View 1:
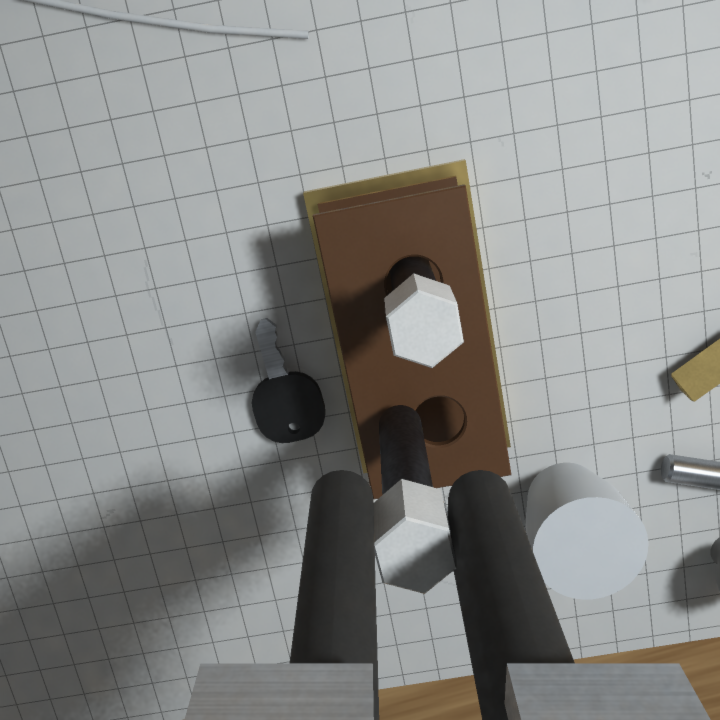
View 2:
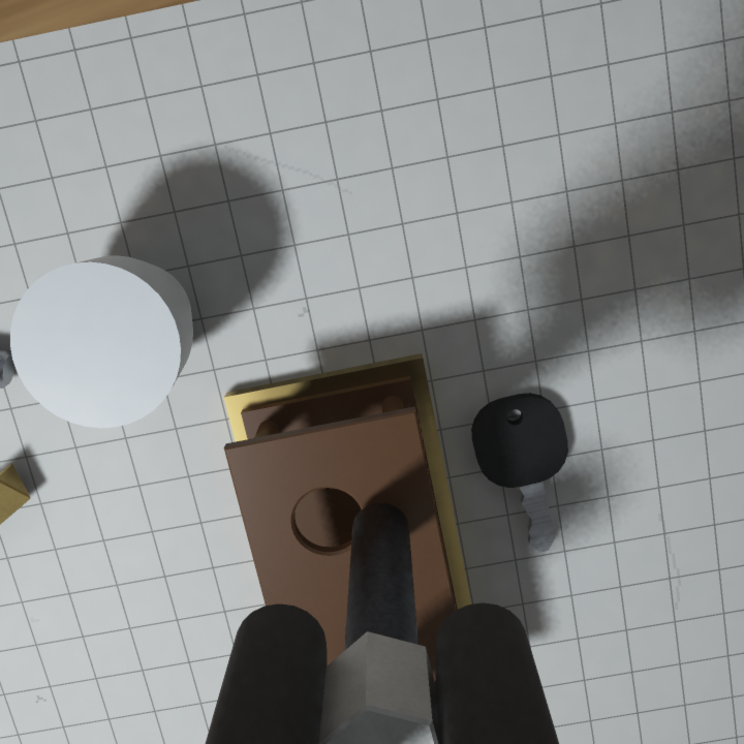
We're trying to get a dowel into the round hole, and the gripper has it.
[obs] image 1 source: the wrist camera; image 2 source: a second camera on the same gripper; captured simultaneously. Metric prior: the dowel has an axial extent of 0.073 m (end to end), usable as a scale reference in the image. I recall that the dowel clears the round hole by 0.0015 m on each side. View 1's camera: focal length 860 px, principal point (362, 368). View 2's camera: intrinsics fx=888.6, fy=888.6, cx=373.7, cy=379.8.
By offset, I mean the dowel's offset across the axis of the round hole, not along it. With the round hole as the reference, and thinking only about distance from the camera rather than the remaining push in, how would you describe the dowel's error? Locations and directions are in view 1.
Closer to the camera than the target
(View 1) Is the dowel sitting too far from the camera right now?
No
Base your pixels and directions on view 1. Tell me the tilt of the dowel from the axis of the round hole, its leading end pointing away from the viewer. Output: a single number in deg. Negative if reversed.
0
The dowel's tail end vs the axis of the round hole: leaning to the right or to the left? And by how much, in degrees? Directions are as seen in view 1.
0 degrees
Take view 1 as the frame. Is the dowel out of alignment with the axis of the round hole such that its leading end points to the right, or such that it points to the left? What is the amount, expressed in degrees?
0 degrees
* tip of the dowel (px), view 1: (400, 425)
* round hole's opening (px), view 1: (438, 421)
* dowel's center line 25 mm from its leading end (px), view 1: (404, 460)
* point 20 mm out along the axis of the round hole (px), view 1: (444, 449)
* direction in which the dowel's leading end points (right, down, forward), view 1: [0.00, -0.30, 0.95]
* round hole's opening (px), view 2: (328, 521)
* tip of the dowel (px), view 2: (380, 529)
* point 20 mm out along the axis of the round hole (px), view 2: (323, 564)
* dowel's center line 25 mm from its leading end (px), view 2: (381, 586)
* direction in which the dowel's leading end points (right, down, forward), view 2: [0.00, -0.26, 0.96]
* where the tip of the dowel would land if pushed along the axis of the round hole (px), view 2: (380, 522)
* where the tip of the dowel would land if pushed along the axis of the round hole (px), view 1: (399, 420)
